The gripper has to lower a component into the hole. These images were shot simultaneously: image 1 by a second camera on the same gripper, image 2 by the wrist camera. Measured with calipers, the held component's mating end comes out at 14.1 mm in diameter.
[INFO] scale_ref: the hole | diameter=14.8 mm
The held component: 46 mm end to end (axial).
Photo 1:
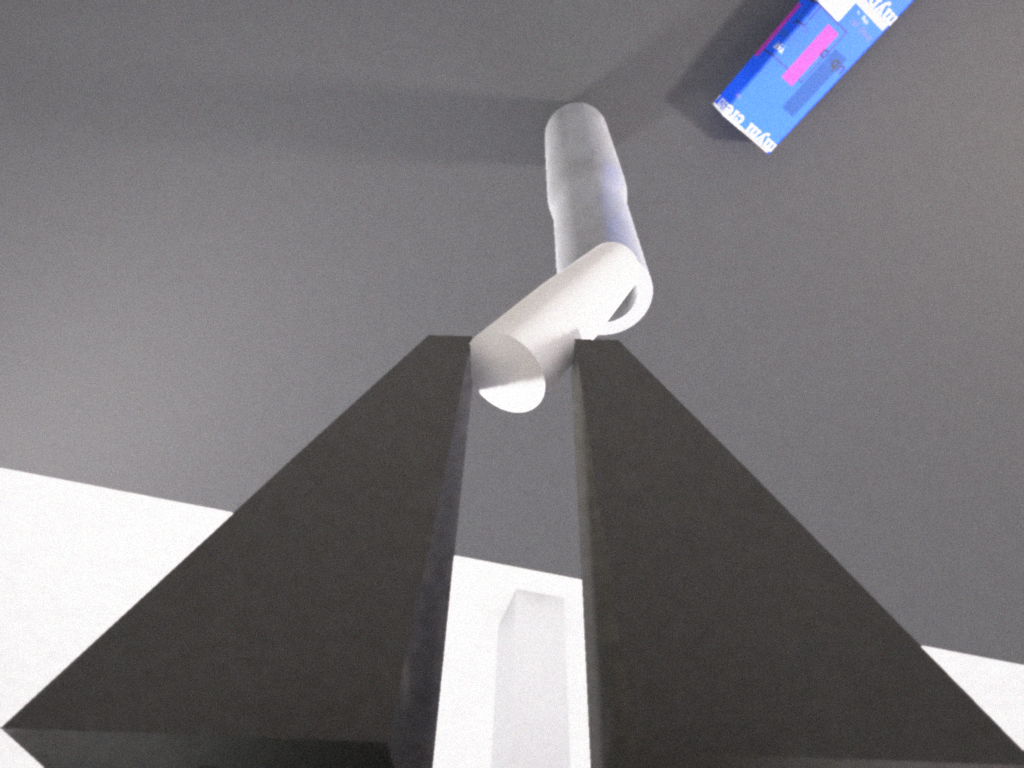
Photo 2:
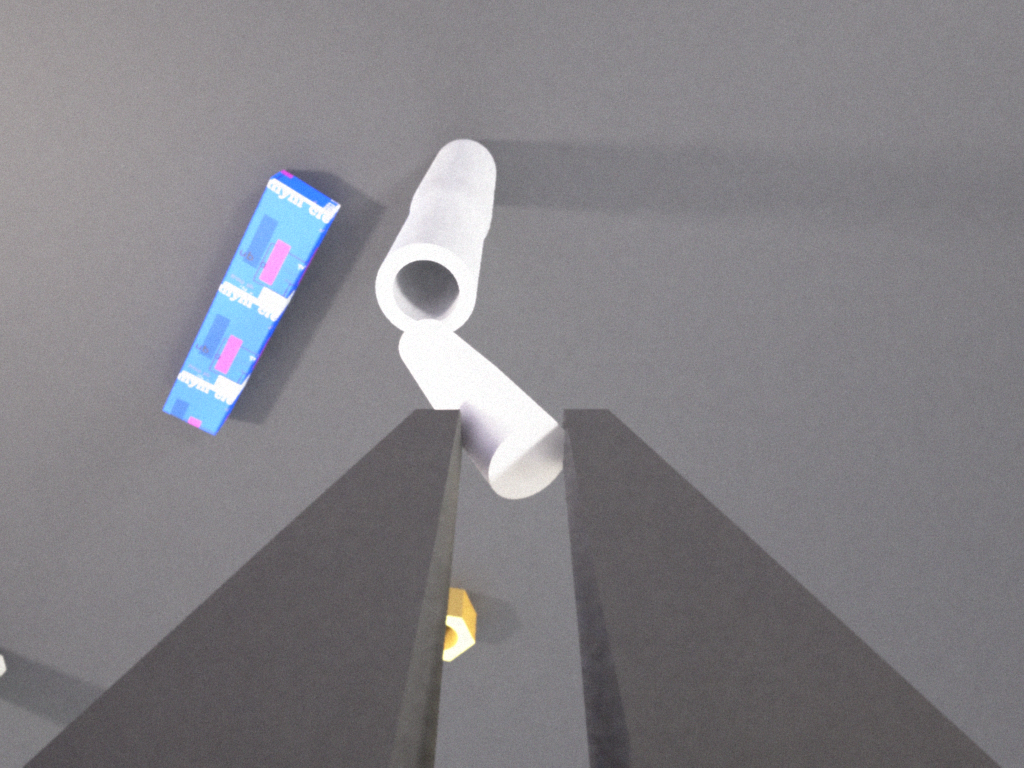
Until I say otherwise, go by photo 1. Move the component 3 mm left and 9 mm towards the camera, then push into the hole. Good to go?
No. That move goes the wrong way. Tilt the component's tail end 27° right and 10° away from the camera, pivoting on its tip. Shift the component 3 mm left and 9 mm away from the camera. Then slide it straight in.
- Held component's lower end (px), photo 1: (613, 267)
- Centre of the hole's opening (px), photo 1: (605, 295)
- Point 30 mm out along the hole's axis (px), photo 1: (619, 372)
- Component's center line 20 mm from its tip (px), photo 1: (573, 306)
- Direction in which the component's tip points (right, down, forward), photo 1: [0.50, -0.50, 0.70]
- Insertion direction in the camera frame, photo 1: [0.03, -0.61, 0.79]
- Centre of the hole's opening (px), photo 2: (426, 292)
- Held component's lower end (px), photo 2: (424, 344)
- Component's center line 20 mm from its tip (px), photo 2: (463, 386)
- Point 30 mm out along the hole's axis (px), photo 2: (405, 356)
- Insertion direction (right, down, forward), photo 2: [0.00, -0.50, 0.86]
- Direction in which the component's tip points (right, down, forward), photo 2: [-0.48, -0.46, 0.75]
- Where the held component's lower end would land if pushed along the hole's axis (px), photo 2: (427, 333)
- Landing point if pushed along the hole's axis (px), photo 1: (610, 256)
